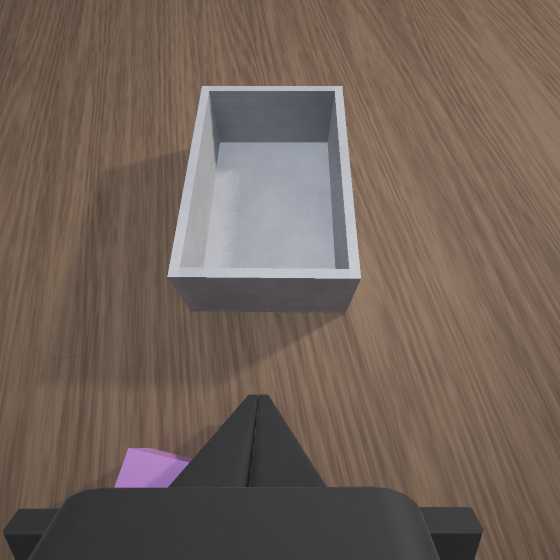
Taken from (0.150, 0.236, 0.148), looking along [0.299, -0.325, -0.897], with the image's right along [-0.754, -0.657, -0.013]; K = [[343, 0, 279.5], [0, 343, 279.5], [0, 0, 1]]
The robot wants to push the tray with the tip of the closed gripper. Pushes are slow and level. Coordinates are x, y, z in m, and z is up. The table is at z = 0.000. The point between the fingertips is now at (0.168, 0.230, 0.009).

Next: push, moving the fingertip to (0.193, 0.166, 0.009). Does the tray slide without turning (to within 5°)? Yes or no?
No
